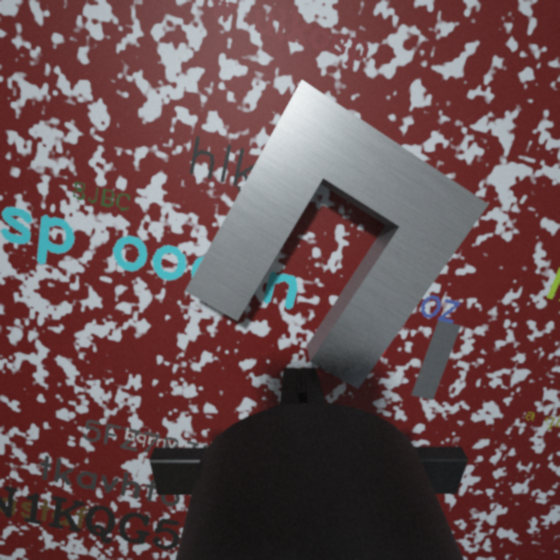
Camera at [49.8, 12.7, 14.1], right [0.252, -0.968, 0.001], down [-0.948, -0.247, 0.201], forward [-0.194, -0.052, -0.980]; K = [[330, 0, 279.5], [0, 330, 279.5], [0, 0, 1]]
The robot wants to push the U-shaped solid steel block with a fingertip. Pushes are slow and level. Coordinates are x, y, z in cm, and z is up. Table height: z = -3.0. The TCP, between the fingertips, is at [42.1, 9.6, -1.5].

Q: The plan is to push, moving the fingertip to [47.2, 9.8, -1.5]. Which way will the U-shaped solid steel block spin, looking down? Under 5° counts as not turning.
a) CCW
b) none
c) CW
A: b
